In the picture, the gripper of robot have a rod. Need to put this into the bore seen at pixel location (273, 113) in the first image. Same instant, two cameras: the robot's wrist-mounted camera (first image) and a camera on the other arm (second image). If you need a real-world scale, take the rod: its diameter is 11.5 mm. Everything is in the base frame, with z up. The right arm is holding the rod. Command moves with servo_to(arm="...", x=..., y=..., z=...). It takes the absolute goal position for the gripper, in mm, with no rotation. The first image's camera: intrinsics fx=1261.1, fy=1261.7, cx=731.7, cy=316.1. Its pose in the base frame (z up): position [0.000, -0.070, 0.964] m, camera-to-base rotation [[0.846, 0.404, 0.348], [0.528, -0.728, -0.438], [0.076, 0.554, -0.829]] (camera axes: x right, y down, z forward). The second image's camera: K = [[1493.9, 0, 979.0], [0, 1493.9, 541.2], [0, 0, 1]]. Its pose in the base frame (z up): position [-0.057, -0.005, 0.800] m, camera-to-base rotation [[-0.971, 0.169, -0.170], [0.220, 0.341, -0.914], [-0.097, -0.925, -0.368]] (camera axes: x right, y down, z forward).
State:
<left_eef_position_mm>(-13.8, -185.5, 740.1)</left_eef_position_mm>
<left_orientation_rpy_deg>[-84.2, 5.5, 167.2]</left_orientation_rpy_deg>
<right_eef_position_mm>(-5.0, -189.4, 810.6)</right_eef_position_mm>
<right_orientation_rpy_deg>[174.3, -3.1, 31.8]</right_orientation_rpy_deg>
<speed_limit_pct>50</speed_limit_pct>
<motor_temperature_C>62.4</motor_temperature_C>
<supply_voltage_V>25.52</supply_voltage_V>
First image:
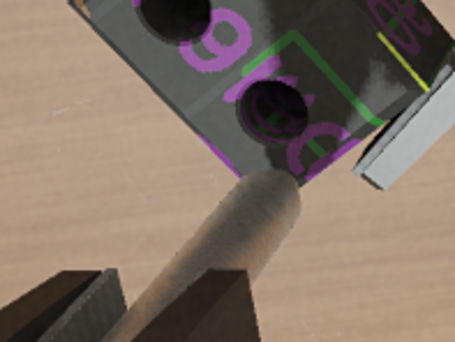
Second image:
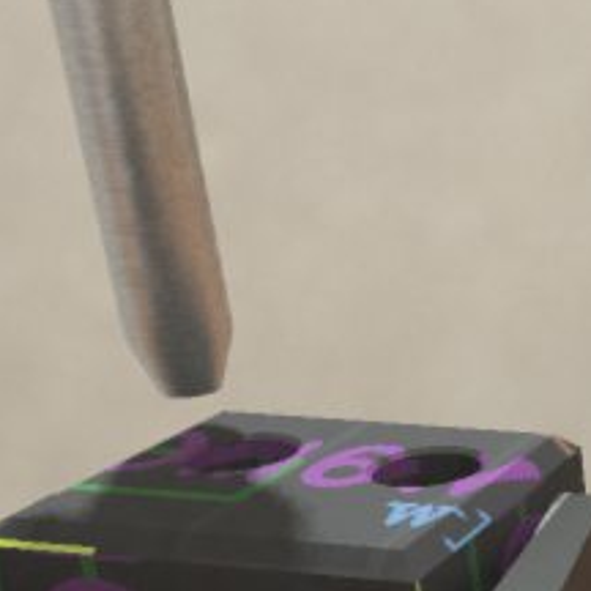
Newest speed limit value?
50%

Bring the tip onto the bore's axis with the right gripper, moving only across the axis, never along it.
servo_to(arm="right", x=-11.6, y=-179.4, z=809.4)

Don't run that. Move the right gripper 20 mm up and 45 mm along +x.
servo_to(arm="right", x=40.0, y=-189.4, z=830.6)
